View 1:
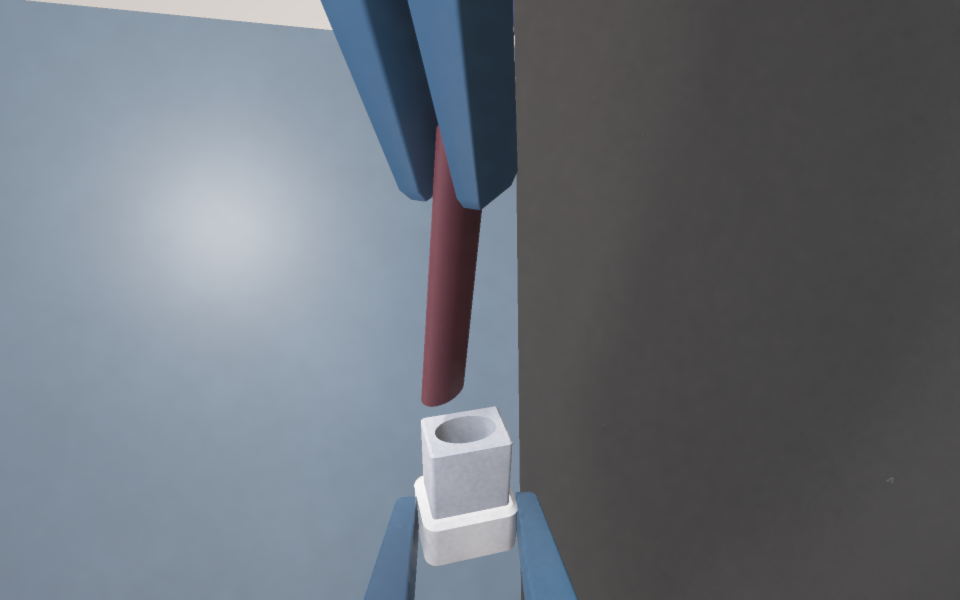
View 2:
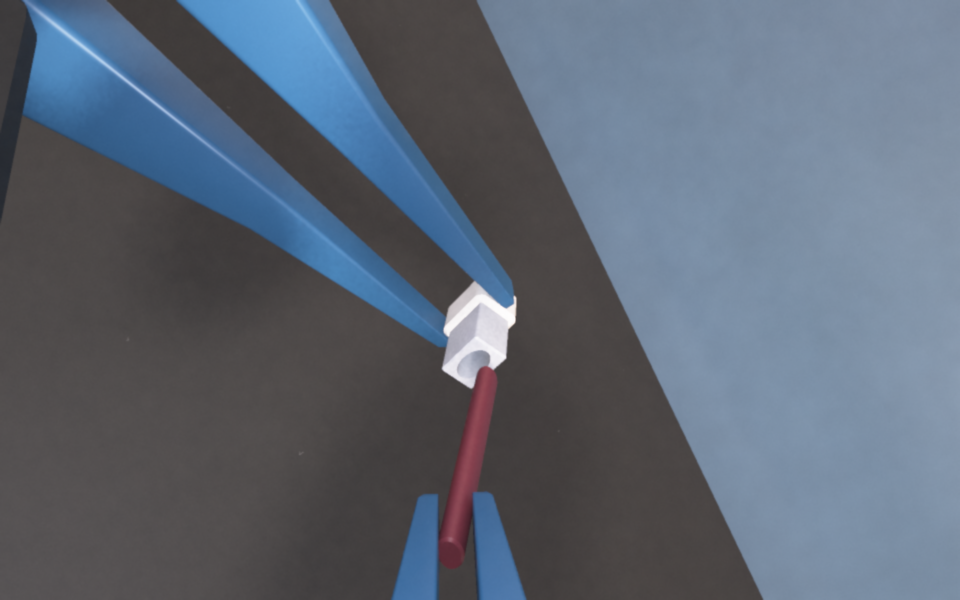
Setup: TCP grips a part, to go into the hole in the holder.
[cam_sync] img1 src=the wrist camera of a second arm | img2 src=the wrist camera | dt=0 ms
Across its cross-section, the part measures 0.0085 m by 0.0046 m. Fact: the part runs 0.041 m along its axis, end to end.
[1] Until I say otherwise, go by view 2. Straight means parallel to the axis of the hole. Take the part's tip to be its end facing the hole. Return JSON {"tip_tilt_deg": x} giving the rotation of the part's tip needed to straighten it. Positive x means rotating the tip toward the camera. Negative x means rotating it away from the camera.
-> {"tip_tilt_deg": -2}
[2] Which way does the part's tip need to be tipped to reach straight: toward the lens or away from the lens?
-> Away from the lens, by 2°.
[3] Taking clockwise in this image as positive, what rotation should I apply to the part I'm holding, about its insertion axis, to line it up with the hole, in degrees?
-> +39°
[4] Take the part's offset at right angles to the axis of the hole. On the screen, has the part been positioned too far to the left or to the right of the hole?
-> It has been positioned too far to the right.
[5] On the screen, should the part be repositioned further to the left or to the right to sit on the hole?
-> It should be repositioned further to the left.
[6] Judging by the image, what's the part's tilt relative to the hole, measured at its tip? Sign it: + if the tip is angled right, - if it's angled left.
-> 4°
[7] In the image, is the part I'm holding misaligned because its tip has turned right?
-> Yes
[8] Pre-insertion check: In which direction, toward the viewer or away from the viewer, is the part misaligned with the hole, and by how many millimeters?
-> Toward the viewer, 1.6 mm
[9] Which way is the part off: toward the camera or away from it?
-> Toward the camera, 1.6 mm.
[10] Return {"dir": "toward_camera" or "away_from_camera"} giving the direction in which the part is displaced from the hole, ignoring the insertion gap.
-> {"dir": "toward_camera"}
